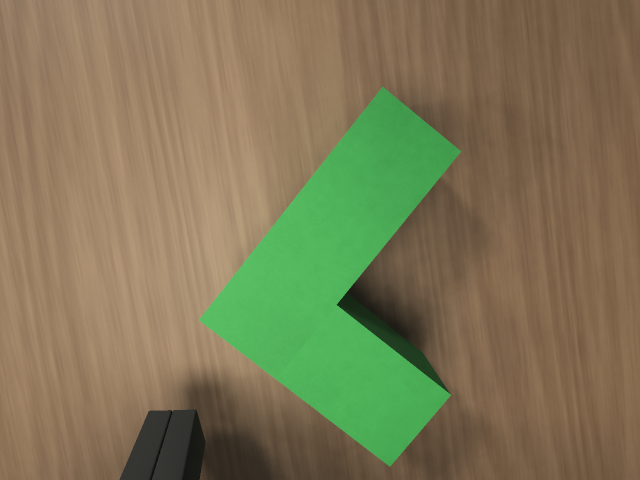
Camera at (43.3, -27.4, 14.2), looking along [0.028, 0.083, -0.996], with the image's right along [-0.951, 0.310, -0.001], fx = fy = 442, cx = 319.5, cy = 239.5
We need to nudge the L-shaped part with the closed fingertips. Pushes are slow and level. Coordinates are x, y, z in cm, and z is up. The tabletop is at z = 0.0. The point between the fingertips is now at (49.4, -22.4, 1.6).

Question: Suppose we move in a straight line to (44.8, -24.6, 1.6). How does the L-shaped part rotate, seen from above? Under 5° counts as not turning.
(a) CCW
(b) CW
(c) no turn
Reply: c

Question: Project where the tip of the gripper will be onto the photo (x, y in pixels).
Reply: (302, 309)
